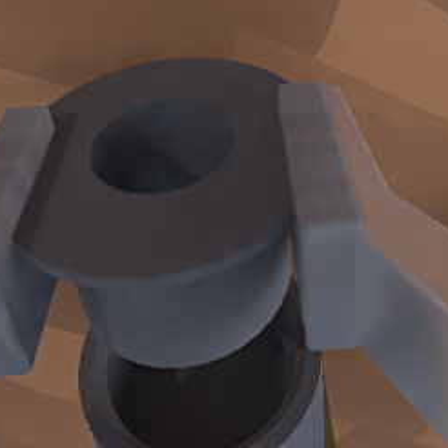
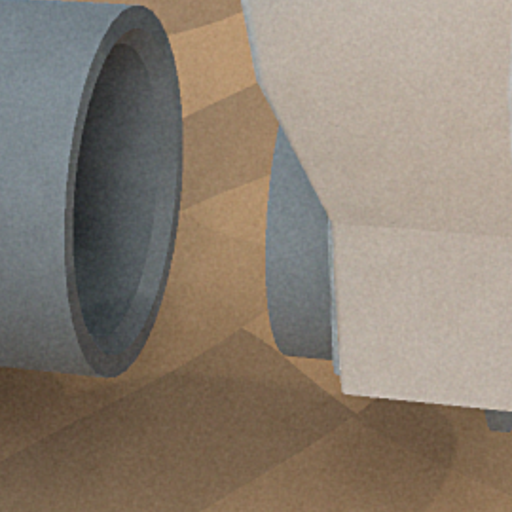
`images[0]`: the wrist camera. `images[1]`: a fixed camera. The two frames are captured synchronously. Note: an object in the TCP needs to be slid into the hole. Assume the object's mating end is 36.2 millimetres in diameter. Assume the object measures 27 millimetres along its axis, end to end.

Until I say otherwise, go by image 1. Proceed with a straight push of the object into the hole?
Yes. It's lined up and straight, so slide it straight in.
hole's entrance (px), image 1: (200, 343)
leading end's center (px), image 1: (186, 264)
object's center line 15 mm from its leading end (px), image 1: (174, 201)
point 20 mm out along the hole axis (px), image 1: (187, 272)
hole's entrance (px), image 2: (129, 192)
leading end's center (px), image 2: (301, 207)
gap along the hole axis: 22 mm
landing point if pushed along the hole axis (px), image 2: (128, 192)
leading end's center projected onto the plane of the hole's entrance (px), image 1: (201, 343)
